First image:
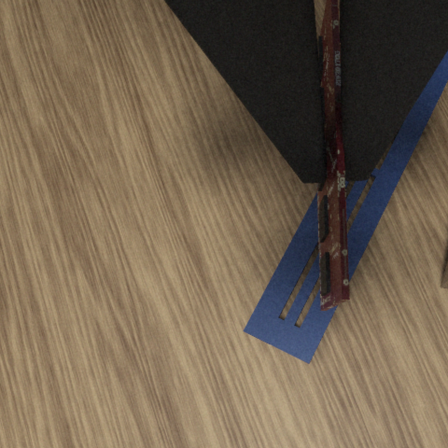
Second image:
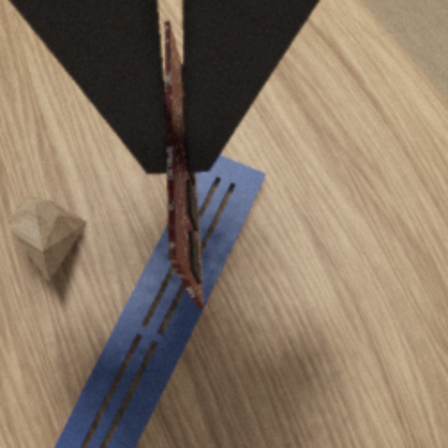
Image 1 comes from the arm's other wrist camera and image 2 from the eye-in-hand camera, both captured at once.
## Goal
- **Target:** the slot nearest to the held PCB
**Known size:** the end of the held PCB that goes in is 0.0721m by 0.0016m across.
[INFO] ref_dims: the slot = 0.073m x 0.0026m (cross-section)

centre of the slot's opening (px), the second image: x=198, y=254
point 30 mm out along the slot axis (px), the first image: x=320, y=214
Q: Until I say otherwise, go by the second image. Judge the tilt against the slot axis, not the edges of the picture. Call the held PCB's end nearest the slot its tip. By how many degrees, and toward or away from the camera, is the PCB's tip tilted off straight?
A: 6 degrees, toward the camera.
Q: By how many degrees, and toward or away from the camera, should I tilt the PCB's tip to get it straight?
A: 6 degrees, away from the camera.
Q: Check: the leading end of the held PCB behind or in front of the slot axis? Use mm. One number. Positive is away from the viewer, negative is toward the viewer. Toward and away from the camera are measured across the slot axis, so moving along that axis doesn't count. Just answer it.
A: 2.0
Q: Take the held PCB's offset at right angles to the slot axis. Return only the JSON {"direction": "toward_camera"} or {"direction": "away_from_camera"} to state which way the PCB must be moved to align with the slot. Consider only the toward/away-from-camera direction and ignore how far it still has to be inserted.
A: {"direction": "toward_camera"}
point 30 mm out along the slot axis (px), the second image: x=197, y=228
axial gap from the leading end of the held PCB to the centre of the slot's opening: 56.6 mm
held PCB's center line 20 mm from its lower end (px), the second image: x=181, y=150
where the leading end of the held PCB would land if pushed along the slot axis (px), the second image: x=198, y=250
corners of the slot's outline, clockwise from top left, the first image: x=355, y=168, x=360, y=170, x=284, y=319, x=278, y=316
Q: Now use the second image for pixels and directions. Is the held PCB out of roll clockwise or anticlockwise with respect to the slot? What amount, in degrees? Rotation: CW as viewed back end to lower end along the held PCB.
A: anticlockwise, 28°
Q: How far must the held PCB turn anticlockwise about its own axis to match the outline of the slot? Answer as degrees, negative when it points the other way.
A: -28
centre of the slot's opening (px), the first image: x=321, y=240
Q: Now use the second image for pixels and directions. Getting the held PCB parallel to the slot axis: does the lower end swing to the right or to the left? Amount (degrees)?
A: left, 8°
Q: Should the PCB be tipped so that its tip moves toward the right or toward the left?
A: Its tip should move toward the left.
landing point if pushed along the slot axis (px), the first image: x=322, y=245
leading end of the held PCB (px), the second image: x=194, y=190
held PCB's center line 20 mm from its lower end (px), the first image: x=329, y=159
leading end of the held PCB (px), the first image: x=319, y=186
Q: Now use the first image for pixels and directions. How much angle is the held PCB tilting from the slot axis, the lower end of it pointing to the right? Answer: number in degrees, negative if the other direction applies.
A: -8
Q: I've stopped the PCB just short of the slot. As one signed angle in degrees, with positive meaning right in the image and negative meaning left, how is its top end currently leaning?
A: 8°
